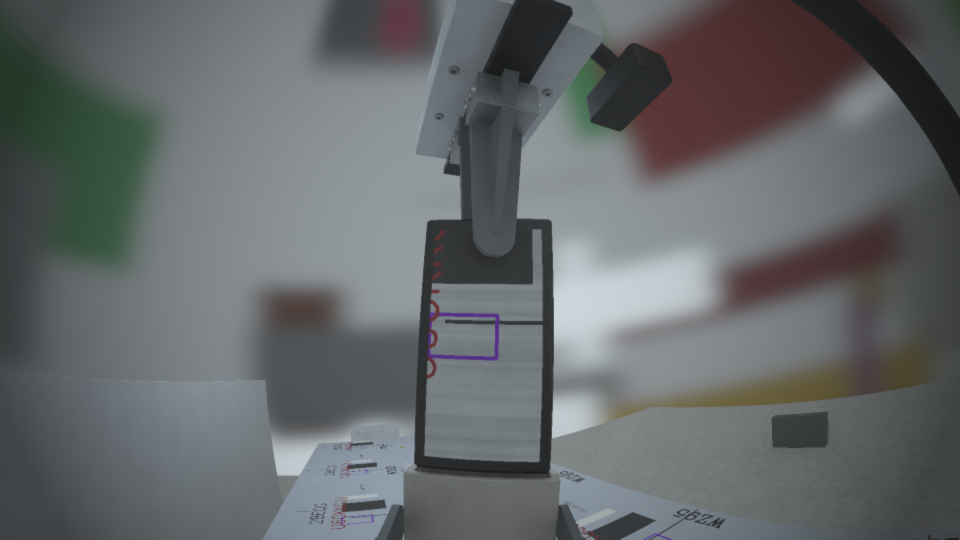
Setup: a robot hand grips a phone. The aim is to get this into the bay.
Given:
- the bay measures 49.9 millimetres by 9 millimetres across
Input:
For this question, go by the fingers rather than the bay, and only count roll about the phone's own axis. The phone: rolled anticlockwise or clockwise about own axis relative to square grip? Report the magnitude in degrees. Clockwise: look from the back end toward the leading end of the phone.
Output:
clockwise, 22.1 deg
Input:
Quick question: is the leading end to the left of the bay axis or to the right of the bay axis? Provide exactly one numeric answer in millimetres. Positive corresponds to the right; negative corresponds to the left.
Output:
-0.2
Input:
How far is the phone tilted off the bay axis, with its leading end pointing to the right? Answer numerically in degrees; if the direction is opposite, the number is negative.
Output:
-0.2
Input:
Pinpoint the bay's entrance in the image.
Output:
(482, 473)
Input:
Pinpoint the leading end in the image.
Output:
(481, 470)
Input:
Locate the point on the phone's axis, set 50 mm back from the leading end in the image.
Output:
(486, 337)
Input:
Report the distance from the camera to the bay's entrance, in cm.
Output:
13.8 cm
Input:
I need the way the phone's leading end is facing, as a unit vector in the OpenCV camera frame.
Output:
[-0.03, 0.96, -0.27]
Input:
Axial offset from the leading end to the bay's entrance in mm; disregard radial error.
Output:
1.3 mm
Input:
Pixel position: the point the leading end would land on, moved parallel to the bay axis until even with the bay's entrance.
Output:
(481, 473)
